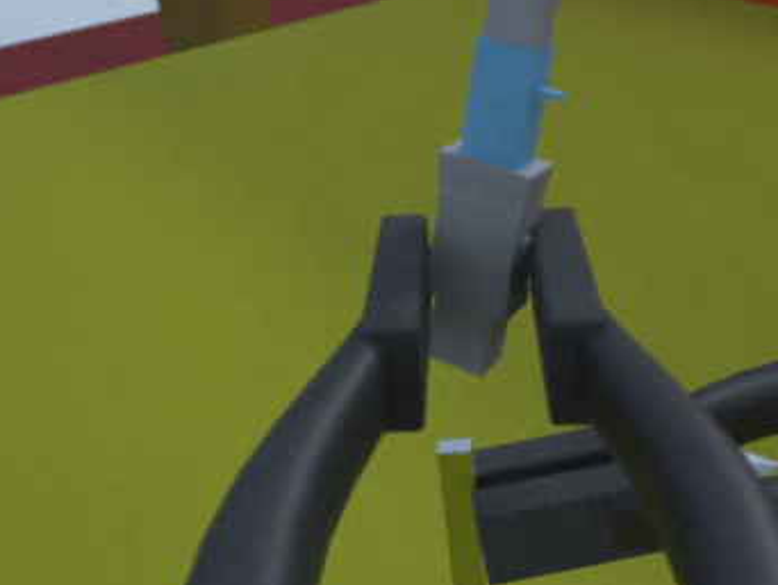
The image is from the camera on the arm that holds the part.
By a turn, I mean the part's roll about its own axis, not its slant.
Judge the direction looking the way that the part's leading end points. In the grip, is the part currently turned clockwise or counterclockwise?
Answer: clockwise
